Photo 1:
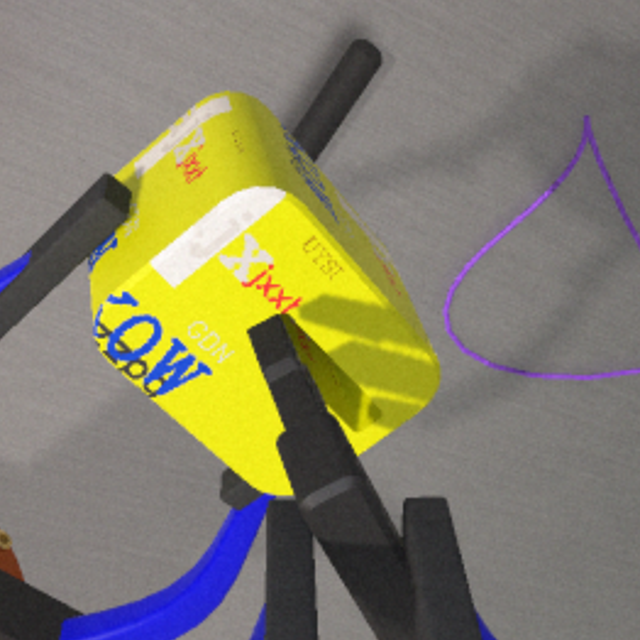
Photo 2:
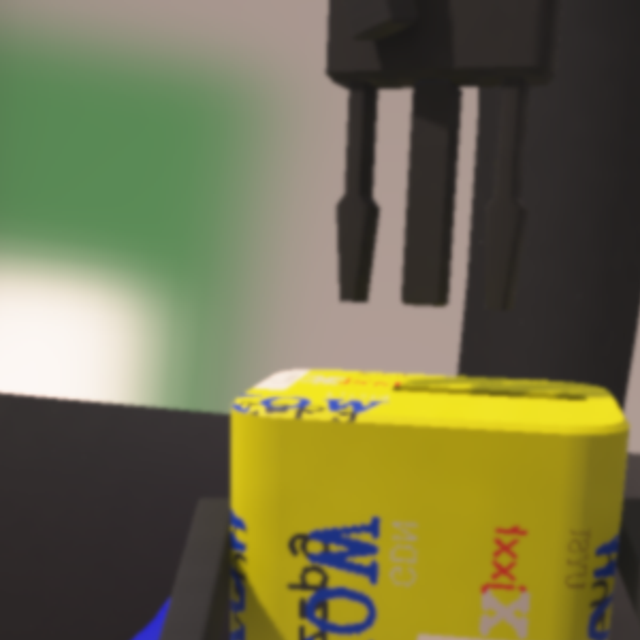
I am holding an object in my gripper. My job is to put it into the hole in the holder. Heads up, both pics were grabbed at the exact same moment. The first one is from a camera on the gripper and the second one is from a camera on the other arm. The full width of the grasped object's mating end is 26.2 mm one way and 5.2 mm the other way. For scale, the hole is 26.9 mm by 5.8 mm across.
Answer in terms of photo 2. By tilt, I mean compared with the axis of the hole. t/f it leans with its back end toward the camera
false

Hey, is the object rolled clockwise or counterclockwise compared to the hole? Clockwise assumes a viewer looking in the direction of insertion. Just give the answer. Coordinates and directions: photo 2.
Clockwise

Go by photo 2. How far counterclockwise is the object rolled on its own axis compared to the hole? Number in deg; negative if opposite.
-14

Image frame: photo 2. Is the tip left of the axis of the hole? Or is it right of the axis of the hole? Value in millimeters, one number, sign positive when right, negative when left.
-9.4

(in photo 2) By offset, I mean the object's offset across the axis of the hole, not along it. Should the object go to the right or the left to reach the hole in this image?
The right

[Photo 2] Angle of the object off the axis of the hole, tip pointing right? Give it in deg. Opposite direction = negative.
-1

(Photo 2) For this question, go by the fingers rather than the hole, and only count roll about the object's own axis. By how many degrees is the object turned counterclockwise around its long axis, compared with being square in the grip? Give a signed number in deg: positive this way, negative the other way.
+24
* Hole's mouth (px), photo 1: (322, 375)
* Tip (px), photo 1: (295, 383)
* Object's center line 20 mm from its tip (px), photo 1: (329, 462)
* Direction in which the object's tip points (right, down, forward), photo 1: [-0.23, -0.62, 0.75]
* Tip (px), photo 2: (424, 306)
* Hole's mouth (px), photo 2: (488, 393)
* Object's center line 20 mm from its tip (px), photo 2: (434, 153)
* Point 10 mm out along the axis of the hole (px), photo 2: (493, 320)
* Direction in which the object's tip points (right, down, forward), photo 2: [-0.05, 0.98, 0.20]
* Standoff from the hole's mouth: 11.6 mm
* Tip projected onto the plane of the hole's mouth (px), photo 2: (420, 389)
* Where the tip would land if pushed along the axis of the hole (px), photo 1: (283, 340)

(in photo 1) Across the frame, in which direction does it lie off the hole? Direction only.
left

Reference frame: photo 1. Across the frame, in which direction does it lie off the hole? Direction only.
left
